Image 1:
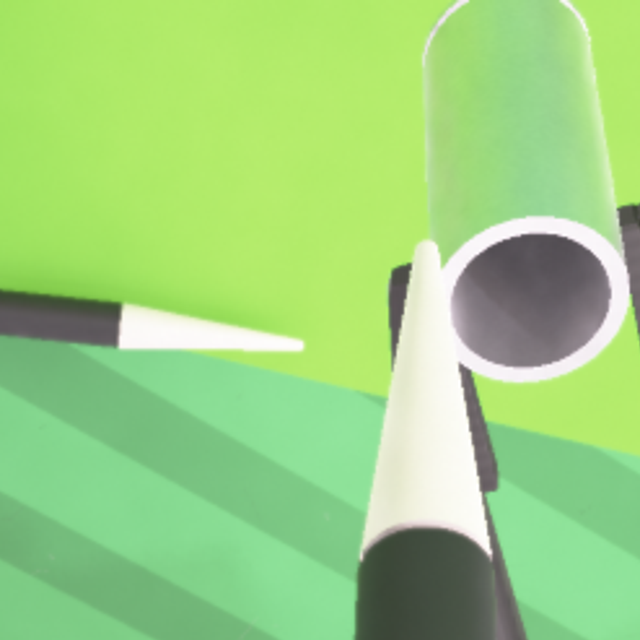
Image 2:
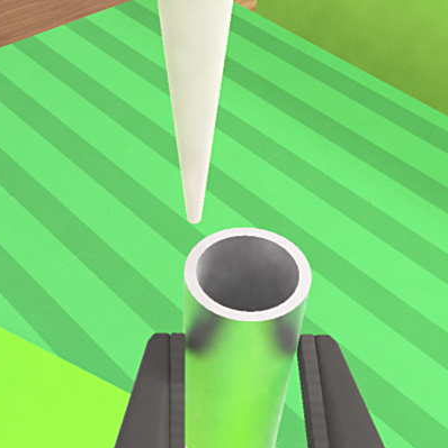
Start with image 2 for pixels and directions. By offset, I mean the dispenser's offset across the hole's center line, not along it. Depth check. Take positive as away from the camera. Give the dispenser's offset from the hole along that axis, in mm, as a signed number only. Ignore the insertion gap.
+9.5
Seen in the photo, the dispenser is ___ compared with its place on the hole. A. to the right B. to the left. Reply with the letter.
B
